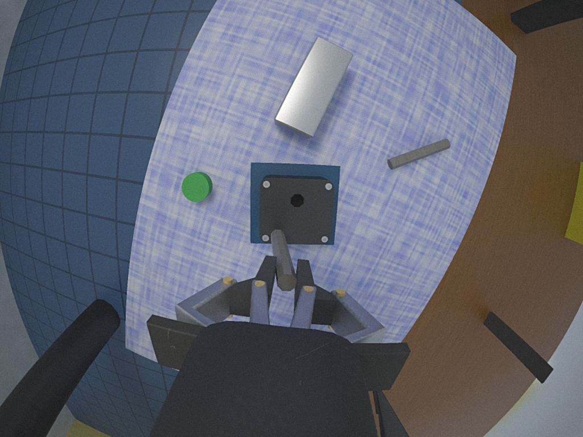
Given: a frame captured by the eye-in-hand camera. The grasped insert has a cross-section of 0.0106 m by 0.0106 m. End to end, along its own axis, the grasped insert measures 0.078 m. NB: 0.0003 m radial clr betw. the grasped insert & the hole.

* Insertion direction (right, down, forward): [-0.05, -0.26, 0.96]
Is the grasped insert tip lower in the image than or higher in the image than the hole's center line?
Lower
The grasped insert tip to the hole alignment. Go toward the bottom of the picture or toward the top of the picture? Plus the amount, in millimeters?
26.4 mm up
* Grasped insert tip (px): (277, 235)
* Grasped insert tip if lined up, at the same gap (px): (298, 204)
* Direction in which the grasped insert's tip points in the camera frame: [-0.12, -0.27, 0.96]
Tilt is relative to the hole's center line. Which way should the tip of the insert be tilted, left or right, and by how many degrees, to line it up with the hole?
Right, 4 degrees
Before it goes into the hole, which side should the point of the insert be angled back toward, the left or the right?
It should be angled back toward the right.
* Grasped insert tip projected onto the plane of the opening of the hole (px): (277, 230)
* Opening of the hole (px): (297, 200)
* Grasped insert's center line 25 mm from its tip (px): (279, 246)
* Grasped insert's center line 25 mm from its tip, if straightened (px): (277, 246)
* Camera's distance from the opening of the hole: 21.7 cm
